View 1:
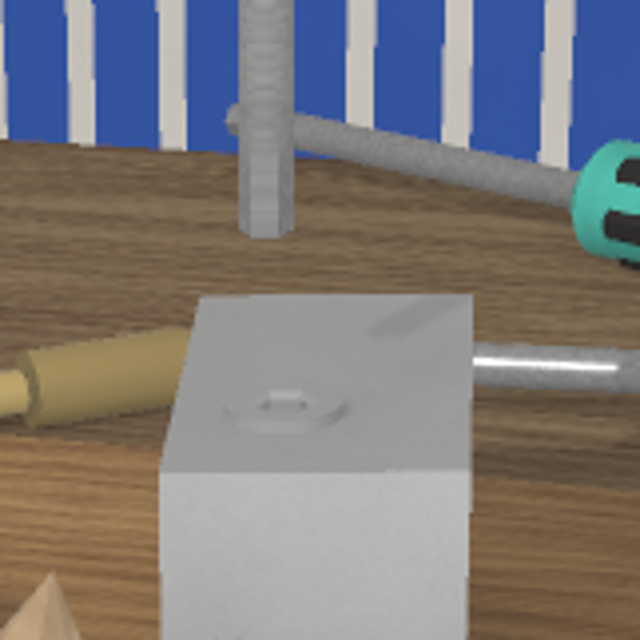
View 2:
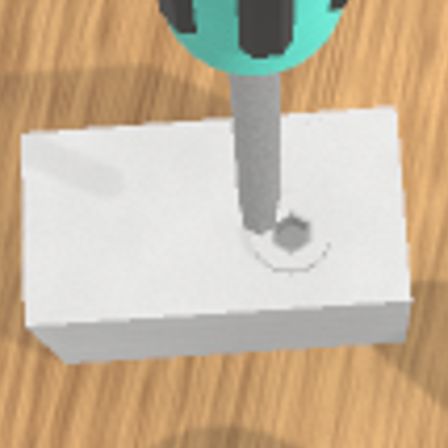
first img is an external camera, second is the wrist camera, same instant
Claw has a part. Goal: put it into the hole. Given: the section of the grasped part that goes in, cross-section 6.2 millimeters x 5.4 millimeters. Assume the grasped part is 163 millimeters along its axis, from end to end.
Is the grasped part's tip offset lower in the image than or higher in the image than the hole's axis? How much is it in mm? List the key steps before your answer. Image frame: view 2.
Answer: Bottom at [259, 217], hole at [291, 231]
Gap along the axis ≈ 18.5 mm
Pushed straight in, it lands at [266, 246]
Its miss has a component of 14.1 px toward the bottom of the picture
Scale that way ≈ 5.7 px/mm
Offset = 14.1 / 5.7 = 2.5 mm
So: lower, 2.5 mm

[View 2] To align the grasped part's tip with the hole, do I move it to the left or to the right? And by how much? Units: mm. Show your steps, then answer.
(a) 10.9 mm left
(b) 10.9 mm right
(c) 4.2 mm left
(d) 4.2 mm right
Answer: Bottom at [259, 217], hole at [291, 231]
Gap along the axis ≈ 18.5 mm
Pushed straight in, it lands at [266, 246]
Its miss has a component of 24.6 px to the left
Scale that way ≈ 5.88 px/mm
Offset = 24.6 / 5.88 = 4.2 mm
So: d

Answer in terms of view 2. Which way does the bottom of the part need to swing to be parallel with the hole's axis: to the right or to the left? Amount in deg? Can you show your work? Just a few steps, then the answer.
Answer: Bottom at [259, 217]
50 mm back along its center line: [256, 110]
If it were straight, that would be at [234, 113]
The difference has a component of 21.9 px to the right
At about 7.93 px/mm, that's 21.9 / 7.93 = 2.8 mm
Its upper end leans asin(2.8 / 50) = 3° that way, so its bottom points to the left
So: right, 3 deg
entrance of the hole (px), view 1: [283, 401]
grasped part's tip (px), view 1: [266, 232]
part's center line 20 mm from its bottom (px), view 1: [266, 56]
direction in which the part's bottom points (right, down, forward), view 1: [0.05, 0.83, 0.56]
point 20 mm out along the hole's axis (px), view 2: [285, 199]
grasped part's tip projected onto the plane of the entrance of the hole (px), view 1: [266, 389]
